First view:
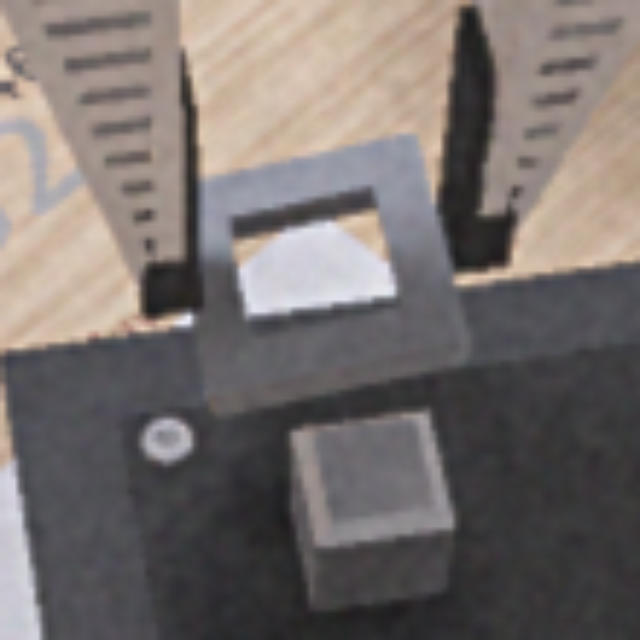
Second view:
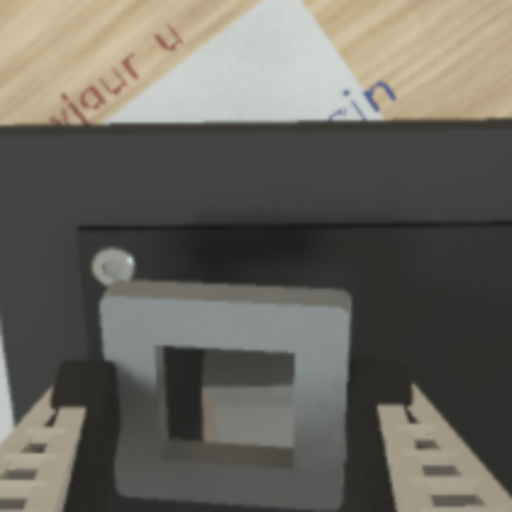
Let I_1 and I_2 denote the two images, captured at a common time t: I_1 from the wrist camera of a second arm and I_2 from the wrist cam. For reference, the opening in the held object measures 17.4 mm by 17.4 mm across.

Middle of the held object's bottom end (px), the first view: (317, 285)
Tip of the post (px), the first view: (373, 469)
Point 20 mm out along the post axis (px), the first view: (382, 372)
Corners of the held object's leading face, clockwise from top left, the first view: (171, 212), (418, 156), (471, 363), (213, 420)
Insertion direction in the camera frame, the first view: [0.01, 0.42, 0.91]
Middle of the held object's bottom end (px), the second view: (230, 388)
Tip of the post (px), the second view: (259, 441)
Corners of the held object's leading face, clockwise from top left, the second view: (108, 278), (351, 289), (343, 489), (124, 474)
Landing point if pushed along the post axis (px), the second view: (231, 337)
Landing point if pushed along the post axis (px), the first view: (314, 352)
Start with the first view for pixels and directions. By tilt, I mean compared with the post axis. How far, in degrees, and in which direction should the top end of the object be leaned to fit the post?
7° to the right
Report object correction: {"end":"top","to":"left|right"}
{"end":"top","to":"right"}
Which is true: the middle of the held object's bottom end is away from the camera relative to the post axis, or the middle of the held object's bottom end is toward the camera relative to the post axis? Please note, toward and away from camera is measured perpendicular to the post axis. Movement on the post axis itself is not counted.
Away
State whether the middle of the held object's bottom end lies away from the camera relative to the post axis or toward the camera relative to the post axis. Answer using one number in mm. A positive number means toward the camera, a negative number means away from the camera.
-16
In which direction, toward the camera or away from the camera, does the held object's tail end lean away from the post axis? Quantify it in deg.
Toward, 1°
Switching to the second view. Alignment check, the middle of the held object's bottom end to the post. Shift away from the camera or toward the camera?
Away
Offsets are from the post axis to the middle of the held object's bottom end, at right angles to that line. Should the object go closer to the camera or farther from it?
Farther
